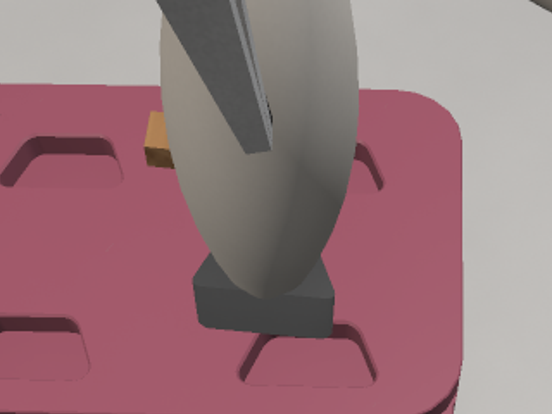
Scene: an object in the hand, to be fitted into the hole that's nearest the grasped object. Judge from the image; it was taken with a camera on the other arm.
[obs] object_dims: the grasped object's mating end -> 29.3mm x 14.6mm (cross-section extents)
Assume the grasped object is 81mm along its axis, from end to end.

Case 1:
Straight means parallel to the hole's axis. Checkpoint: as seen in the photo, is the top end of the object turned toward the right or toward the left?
right
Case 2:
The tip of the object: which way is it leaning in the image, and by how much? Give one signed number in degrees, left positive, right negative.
6°
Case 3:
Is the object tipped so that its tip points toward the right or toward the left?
Its tip points toward the left.
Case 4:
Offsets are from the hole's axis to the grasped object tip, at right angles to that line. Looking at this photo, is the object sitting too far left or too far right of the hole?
It's sitting too far left.
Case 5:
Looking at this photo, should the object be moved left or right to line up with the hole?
It should be moved right.
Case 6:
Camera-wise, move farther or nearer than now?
Nearer
